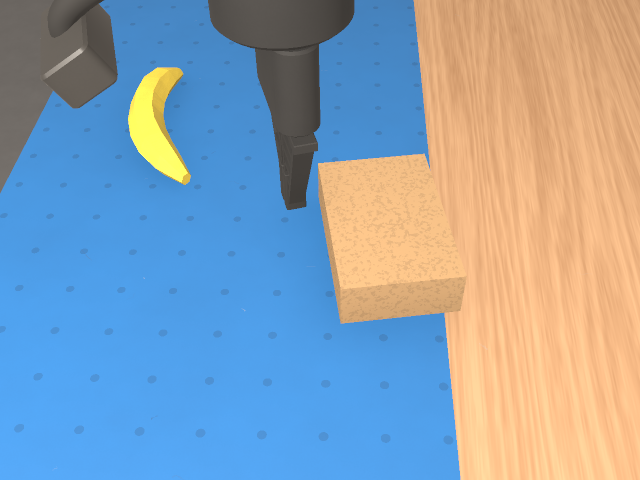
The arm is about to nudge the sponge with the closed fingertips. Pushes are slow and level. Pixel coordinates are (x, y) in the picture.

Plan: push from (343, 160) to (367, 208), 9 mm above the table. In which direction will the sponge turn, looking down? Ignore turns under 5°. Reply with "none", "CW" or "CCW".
none
